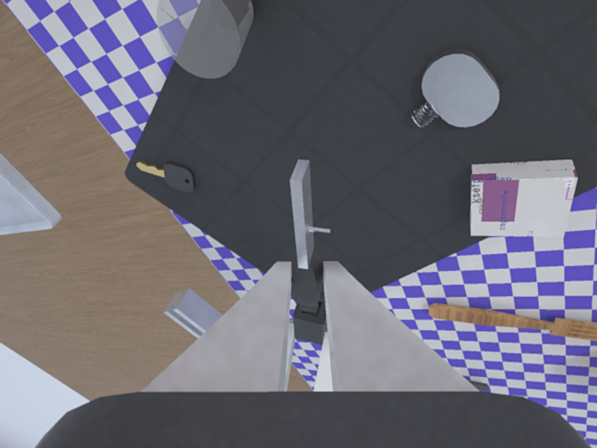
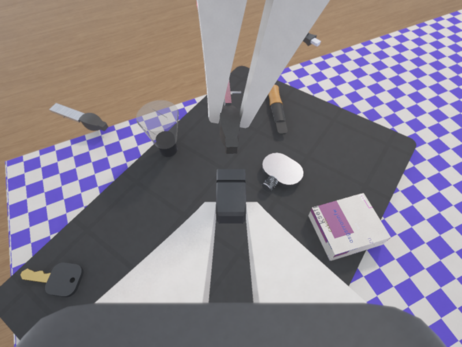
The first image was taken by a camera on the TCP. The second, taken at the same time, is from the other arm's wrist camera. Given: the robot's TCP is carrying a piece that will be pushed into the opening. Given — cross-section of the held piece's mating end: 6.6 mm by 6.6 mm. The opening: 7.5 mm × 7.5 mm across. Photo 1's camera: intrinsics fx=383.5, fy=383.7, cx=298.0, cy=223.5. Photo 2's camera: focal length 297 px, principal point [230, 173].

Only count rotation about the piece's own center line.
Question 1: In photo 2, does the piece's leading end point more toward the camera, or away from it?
Toward
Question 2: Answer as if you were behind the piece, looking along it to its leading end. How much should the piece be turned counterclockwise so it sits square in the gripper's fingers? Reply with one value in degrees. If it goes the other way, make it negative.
+13
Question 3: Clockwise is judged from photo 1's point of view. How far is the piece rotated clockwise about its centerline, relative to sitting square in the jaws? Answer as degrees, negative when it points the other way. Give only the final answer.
+13
